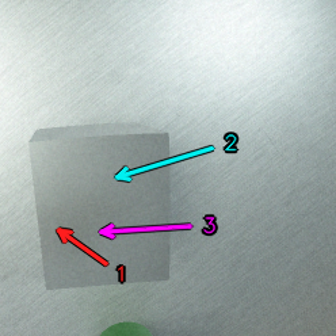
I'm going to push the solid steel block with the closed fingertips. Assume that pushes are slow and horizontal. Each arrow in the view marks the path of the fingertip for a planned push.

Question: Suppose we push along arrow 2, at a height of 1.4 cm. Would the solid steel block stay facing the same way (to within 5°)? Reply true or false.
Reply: true
